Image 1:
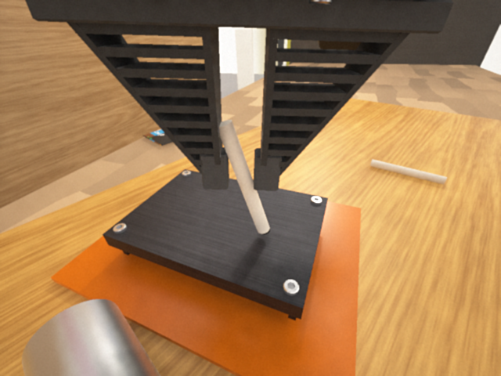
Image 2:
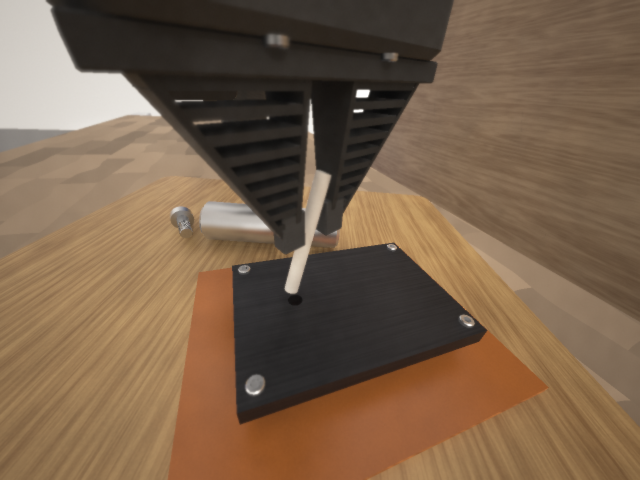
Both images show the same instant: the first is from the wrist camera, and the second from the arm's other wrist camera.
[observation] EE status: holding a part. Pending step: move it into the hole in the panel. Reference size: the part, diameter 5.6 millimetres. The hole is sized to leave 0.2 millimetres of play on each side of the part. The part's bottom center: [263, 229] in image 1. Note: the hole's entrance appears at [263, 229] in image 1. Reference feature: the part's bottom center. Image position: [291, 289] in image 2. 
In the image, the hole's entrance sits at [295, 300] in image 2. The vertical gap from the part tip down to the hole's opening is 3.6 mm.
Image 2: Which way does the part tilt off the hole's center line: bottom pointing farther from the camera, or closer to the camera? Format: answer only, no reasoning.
Closer
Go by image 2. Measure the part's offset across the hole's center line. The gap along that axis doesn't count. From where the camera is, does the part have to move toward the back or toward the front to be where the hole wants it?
front
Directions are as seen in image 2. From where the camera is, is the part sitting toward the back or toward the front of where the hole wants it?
back
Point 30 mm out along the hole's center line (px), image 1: [263, 173]
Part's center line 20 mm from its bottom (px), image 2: [302, 247]
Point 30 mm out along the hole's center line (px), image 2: [296, 240]
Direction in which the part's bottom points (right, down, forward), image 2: [-0.27, 0.89, 0.38]
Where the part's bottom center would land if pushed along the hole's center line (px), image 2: [291, 295]
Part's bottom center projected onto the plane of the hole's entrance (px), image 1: [263, 234]
